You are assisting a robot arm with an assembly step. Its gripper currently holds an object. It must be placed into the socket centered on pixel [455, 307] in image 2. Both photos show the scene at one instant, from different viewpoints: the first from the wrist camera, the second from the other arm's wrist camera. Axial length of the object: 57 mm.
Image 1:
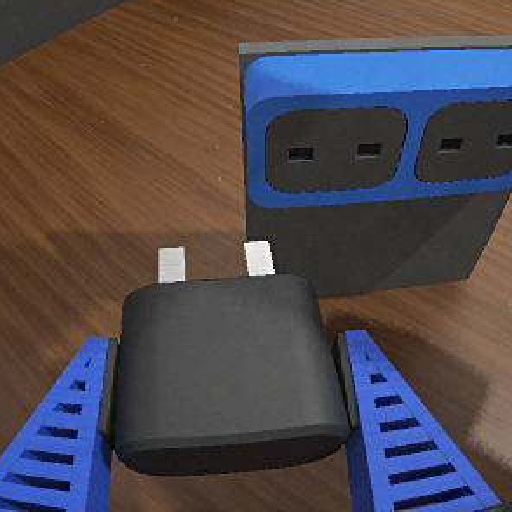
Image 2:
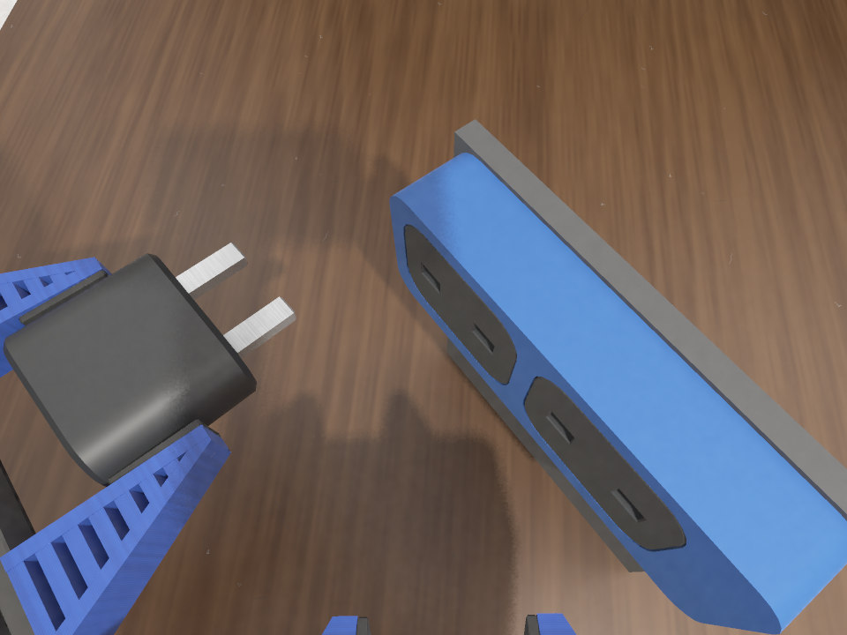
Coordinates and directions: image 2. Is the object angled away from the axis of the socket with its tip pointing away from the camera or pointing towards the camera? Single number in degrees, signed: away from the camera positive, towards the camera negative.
6.6
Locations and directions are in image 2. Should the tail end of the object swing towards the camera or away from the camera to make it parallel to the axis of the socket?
Away
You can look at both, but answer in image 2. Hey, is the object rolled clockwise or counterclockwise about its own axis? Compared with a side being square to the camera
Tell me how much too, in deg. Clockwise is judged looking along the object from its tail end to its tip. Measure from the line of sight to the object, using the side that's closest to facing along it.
31.0 degrees counterclockwise
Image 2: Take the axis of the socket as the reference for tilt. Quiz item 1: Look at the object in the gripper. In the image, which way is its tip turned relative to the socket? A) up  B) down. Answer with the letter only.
A
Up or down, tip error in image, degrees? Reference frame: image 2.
Up 2.8°
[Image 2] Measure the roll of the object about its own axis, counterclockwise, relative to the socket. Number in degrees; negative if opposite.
-2.0
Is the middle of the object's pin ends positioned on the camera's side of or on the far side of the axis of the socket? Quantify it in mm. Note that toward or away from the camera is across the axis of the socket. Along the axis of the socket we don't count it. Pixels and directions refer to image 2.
16.5 mm to the far side
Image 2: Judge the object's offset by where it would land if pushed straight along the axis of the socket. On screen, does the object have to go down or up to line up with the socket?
Down
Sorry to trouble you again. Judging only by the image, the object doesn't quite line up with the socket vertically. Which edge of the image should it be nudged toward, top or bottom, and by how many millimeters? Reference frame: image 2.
Bottom, 33.7 mm
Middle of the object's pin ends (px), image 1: (214, 249)
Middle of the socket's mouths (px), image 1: (335, 152)
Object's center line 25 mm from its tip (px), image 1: (221, 328)
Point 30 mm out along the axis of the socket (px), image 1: (352, 226)
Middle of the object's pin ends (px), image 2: (264, 279)
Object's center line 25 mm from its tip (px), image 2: (182, 334)
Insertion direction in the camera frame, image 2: [0.80, -0.55, 0.23]
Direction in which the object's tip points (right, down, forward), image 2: [0.74, -0.58, 0.34]
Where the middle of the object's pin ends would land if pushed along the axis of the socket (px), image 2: (373, 212)
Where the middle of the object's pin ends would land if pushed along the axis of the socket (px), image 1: (216, 156)
